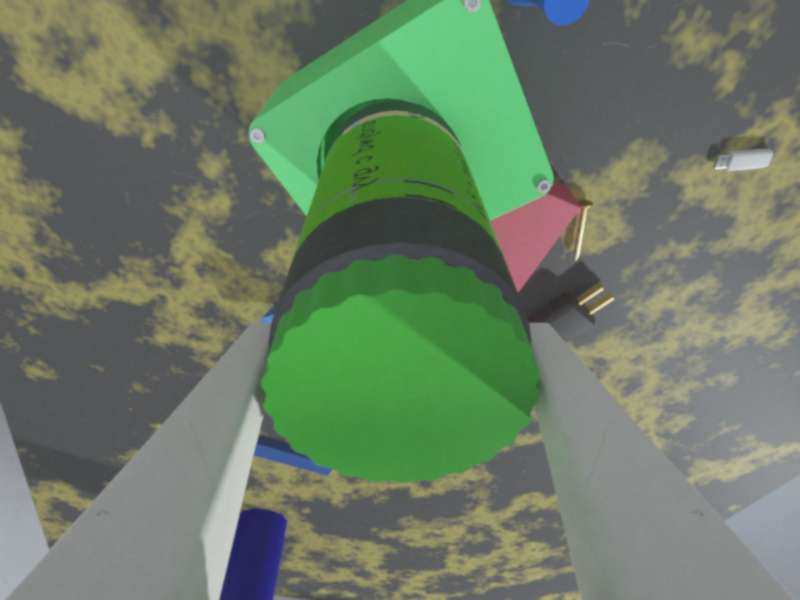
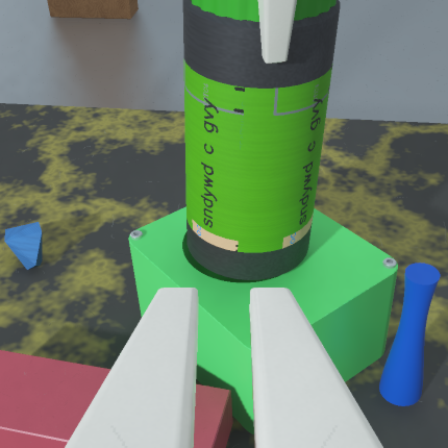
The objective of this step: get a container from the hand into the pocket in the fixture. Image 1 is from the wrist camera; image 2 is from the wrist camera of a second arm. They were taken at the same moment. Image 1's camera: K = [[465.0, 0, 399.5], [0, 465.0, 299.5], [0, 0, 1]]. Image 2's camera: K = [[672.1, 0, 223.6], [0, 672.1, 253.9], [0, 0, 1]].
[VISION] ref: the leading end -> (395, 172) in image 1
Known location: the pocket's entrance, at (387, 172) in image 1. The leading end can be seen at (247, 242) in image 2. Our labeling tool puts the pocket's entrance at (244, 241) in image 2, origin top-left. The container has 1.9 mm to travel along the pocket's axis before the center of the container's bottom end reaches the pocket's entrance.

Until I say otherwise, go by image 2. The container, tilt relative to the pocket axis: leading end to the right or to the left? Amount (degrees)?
4° left
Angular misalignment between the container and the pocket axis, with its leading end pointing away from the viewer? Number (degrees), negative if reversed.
0
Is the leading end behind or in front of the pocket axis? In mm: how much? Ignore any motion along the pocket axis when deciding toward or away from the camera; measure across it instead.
3.5 mm in front
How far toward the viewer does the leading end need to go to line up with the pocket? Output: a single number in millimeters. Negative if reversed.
-3.5
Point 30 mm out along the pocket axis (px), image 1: (386, 203)
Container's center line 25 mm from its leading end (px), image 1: (396, 194)
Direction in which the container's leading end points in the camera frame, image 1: [-0.02, -0.58, 0.81]
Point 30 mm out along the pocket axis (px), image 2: (243, 192)
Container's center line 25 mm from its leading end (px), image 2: (249, 201)
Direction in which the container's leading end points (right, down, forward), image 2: [-0.02, 0.77, 0.63]
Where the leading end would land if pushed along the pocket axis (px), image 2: (247, 245)
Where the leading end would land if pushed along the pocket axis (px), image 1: (395, 170)
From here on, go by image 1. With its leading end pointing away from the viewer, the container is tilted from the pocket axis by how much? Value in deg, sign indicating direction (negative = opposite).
4
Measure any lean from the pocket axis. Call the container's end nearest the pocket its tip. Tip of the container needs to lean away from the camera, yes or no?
No
